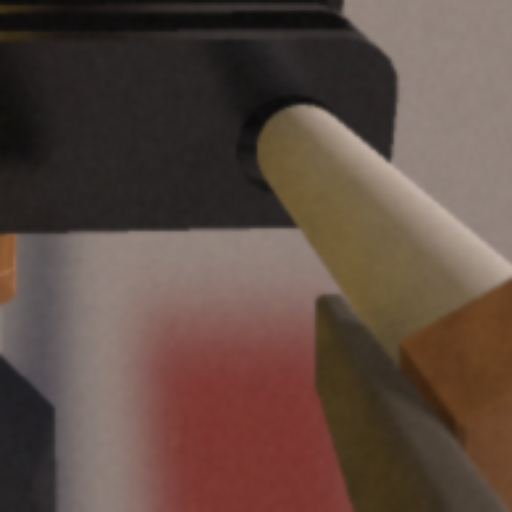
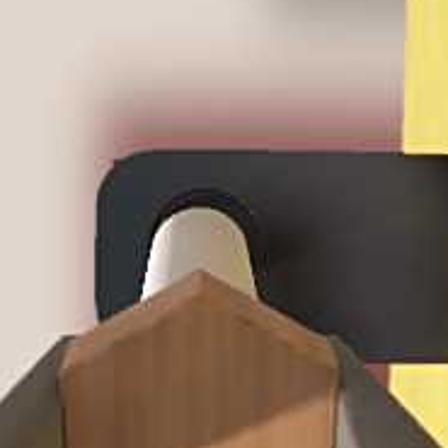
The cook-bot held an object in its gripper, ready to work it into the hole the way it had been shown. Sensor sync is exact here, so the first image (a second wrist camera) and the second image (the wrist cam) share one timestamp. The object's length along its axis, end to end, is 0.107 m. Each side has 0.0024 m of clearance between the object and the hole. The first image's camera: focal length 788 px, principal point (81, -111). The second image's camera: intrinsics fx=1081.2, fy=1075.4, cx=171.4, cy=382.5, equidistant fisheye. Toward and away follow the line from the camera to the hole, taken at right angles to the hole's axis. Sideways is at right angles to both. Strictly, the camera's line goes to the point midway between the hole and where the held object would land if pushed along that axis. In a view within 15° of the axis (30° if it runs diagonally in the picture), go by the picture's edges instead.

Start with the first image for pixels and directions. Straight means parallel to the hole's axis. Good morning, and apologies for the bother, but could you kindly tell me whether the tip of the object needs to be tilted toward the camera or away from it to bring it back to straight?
Toward
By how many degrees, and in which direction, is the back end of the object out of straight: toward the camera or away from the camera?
12.3°, toward the camera
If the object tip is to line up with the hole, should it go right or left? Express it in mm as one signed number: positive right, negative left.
-2
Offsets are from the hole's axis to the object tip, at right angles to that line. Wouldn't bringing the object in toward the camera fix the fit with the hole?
No
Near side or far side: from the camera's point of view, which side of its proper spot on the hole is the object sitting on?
Near side
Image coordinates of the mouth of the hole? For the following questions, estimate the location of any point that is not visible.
(290, 146)
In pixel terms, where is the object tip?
(300, 148)
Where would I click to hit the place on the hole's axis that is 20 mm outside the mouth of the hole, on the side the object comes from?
(321, 197)
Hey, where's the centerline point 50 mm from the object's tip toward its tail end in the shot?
(388, 246)
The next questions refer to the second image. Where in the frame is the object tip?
(199, 252)
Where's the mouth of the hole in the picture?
(203, 244)
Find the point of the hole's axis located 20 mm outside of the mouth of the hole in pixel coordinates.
(198, 242)
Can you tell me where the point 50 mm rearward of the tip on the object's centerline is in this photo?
(199, 315)
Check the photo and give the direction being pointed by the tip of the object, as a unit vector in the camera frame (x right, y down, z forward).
[0.02, -0.33, 0.94]
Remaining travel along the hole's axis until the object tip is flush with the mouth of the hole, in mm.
5 mm
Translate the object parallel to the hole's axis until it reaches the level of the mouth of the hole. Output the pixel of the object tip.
(200, 252)
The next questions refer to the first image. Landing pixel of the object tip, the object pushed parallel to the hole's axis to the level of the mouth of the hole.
(293, 138)
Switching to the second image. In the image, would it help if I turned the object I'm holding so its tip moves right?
Yes
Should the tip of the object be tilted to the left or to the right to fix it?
The tip should be tilted to the right.
